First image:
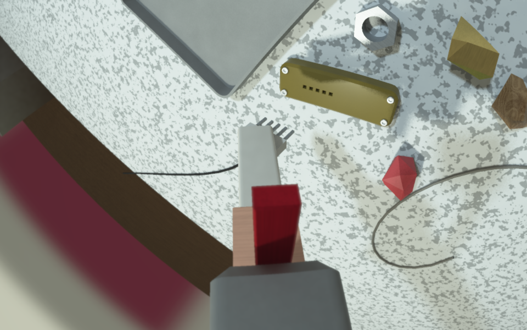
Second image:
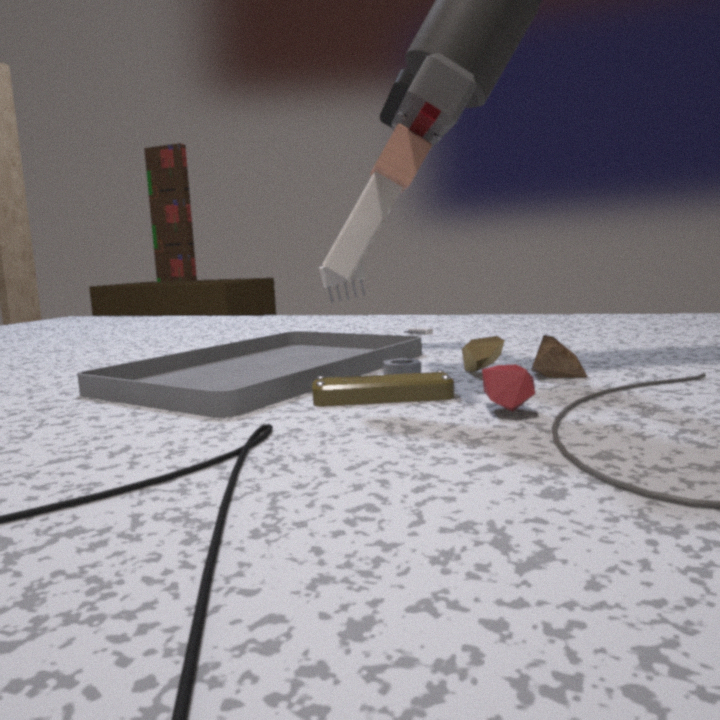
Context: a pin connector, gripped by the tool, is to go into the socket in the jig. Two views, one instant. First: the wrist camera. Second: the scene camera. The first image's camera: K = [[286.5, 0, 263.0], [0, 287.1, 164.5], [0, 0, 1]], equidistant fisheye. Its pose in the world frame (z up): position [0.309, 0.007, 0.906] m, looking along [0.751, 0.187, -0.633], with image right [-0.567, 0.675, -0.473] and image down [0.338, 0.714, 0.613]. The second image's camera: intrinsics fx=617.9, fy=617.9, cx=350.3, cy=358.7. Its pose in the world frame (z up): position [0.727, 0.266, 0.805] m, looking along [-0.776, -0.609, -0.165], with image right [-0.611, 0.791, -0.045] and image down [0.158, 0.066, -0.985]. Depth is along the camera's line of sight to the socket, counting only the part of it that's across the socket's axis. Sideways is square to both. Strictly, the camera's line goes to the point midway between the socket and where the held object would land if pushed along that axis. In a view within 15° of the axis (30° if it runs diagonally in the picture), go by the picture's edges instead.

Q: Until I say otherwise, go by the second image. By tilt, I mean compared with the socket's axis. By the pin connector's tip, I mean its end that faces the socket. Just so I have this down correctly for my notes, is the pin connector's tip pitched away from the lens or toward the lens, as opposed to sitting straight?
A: Away
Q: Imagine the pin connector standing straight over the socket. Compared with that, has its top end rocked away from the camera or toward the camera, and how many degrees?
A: Toward the camera, 5 degrees.
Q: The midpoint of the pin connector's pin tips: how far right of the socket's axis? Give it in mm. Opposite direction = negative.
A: -6
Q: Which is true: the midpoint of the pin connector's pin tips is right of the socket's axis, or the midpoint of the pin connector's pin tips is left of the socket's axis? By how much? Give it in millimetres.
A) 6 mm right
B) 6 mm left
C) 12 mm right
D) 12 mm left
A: B
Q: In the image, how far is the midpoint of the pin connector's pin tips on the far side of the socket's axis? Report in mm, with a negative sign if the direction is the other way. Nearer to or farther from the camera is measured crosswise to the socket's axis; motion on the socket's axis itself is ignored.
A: 0
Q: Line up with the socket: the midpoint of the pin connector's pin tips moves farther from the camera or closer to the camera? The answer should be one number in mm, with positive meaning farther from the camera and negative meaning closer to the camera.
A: 0
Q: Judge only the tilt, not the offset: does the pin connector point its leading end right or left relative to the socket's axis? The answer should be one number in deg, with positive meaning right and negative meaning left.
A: 10
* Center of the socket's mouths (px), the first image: (317, 90)
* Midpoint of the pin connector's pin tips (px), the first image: (279, 124)
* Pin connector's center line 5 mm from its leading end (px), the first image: (274, 129)
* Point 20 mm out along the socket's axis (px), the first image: (307, 102)
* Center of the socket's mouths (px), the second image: (361, 380)
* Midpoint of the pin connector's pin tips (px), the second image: (348, 299)
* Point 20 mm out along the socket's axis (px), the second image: (360, 349)
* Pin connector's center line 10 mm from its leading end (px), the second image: (344, 283)
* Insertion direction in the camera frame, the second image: [0.04, 0.99, 0.17]
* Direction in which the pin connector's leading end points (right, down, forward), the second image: [0.22, 0.94, 0.25]
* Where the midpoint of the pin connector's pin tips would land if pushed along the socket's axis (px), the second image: (352, 380)
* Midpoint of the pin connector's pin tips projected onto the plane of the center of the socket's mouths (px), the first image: (309, 88)
